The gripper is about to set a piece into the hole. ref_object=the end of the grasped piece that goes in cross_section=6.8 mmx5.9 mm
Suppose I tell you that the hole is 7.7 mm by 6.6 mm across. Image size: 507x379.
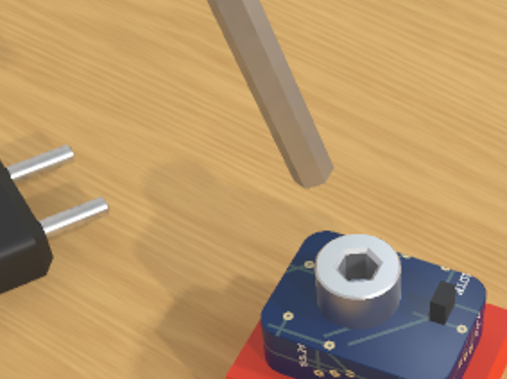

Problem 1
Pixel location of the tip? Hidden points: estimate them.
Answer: [314, 176]
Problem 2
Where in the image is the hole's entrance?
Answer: [357, 264]
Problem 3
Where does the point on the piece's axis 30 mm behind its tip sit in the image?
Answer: [241, 17]
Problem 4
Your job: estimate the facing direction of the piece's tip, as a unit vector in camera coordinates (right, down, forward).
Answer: [0.27, 0.61, 0.75]
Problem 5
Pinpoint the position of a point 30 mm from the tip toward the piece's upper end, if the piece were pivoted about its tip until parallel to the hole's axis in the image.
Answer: [305, 21]
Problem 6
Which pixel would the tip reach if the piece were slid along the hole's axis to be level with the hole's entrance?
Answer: [321, 296]
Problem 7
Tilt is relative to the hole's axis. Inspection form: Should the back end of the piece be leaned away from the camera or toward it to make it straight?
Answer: The back end should be leaned 6° toward the camera.
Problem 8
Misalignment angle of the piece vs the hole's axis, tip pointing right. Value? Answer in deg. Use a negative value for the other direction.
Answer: 18
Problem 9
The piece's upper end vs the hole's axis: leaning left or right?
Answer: left
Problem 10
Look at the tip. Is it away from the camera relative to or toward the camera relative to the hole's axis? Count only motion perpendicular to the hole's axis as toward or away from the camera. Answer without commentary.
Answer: toward
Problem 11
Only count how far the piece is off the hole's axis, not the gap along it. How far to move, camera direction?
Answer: 7.2 mm away from the camera.
